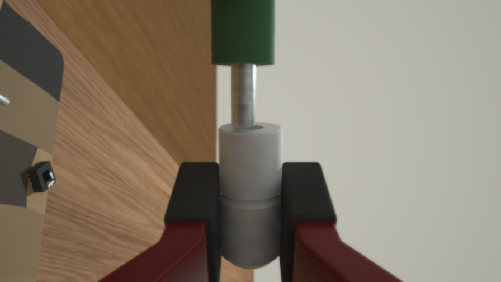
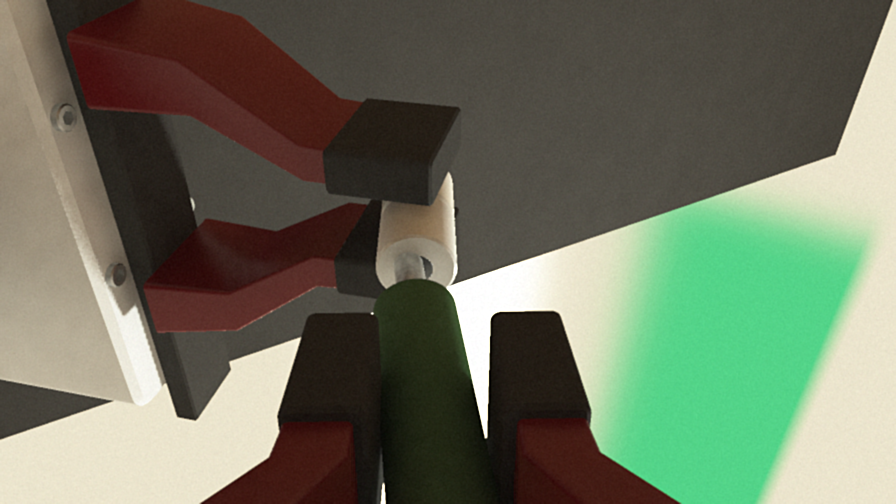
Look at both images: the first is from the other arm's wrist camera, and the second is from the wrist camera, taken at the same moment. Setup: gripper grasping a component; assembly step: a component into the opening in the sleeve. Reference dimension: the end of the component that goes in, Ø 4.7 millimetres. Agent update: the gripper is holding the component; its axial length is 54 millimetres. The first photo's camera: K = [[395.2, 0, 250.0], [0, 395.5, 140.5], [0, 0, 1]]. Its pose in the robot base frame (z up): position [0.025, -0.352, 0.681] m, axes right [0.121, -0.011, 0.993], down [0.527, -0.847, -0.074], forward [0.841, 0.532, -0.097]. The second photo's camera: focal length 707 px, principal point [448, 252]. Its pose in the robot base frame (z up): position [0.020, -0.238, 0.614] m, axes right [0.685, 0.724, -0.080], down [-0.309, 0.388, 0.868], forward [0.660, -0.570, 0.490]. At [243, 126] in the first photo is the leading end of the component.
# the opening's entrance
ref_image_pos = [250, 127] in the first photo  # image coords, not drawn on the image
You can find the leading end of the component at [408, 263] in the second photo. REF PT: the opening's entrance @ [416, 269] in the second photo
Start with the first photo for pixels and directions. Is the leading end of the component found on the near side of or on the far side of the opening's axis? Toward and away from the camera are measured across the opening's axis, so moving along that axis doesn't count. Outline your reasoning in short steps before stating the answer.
The first photo: tip at [243, 126], opening at [250, 127]
The second photo: tip at [408, 263], opening at [416, 269]
Let g be the gap along the axis, d the offset away from the first photo's camera, and s the offset to the right in the first photo
s ≈ -1.5 mm
In the first photo it looks 0.1 mm out along the axis: 0.98 g + 0.19 d = 0.1
In the second photo it looks -1.4 mm across the axis (right is positive): 1.0 d + 0.05 s = -1.4
Solving: g = 0.4 mm, d = -1.3 mm
=> Near side
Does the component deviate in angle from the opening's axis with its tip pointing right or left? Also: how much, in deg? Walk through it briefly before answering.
Tip at [243, 126]
20 mm back along its center line: [242, 24]
If it were straight, that would be at [242, 22]
The difference has a component of 0.0 px right
At about 5.2 px/mm, that's 0.0 / 5.2 = 0.0 mm
Its rear end leans asin(0.0 / 20) = 0° that way
=> 0°
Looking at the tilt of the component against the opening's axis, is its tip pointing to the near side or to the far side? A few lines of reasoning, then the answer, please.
If it were straight, the component would be seen about 79° from end-on
It's seen about 85° from end-on
Its rear end leans 85 - 79 = 6° to the far side, so its tip points to the near side
=> Near side
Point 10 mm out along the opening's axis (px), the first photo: [250, 77]
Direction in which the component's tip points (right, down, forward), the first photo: [0.00, 0.99, 0.12]
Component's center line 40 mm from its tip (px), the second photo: [436, 465]
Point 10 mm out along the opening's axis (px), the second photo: [415, 308]
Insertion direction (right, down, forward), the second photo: [-0.02, -0.57, 0.82]
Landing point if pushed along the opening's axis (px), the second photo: [408, 262]
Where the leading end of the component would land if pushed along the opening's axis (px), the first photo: [243, 128]
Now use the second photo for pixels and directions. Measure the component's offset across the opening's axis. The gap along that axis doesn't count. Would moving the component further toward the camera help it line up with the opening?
No
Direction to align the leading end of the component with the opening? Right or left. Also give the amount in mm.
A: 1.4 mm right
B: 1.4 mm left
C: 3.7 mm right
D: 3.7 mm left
A
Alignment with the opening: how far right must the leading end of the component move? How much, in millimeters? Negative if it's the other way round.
1.4
